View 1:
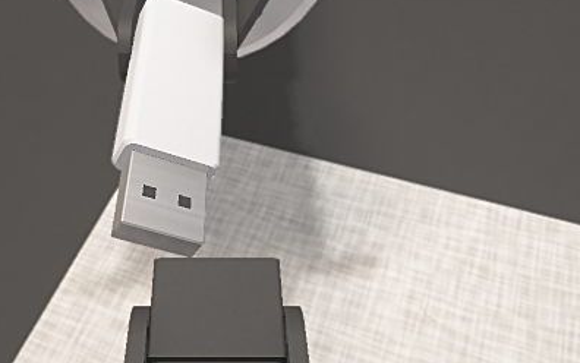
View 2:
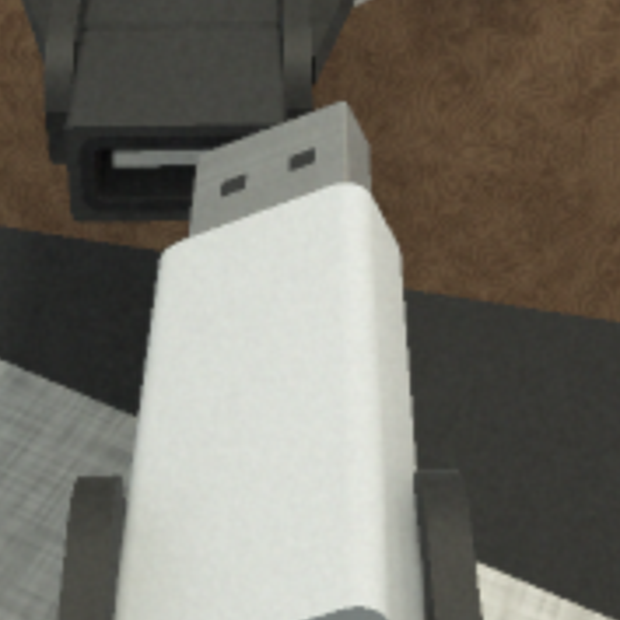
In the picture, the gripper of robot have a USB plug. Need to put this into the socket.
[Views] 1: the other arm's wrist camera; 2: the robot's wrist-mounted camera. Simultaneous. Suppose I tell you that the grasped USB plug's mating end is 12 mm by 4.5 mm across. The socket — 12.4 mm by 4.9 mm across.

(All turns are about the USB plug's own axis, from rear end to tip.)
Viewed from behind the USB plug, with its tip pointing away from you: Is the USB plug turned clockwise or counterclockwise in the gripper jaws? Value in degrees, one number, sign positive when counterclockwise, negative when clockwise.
+25

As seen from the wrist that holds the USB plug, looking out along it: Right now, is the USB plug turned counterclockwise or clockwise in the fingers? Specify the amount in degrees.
Counterclockwise, 25°

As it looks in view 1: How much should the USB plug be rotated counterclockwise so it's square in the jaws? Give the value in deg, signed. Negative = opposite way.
+25

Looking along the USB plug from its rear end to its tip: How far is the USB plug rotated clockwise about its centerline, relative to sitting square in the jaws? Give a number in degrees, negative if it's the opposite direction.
-25
